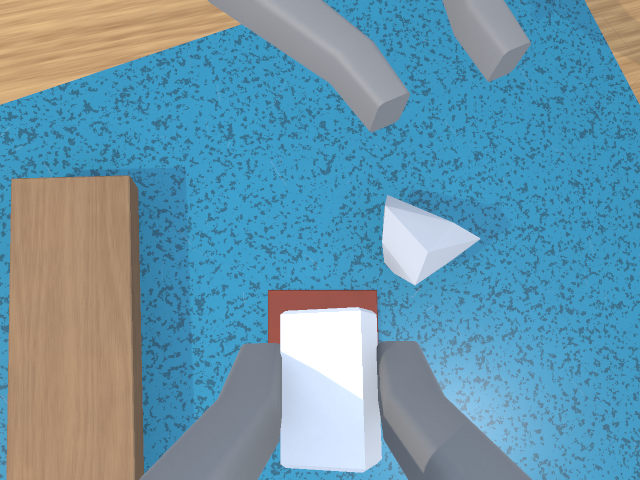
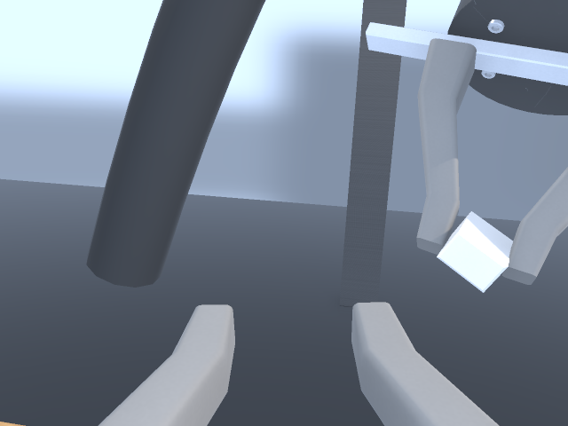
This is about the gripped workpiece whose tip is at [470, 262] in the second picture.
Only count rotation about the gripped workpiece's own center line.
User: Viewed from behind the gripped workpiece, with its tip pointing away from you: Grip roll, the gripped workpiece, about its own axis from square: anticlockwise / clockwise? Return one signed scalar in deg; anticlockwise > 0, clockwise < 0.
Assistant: 21
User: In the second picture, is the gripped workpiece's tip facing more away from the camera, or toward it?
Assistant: Toward
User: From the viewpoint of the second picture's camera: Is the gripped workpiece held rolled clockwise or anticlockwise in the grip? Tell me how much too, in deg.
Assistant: Clockwise, 21°
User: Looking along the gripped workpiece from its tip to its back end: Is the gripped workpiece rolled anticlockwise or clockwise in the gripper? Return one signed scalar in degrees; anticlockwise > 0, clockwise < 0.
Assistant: -21
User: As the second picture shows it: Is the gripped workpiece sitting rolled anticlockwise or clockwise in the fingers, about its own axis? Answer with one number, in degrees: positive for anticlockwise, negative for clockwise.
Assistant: -21
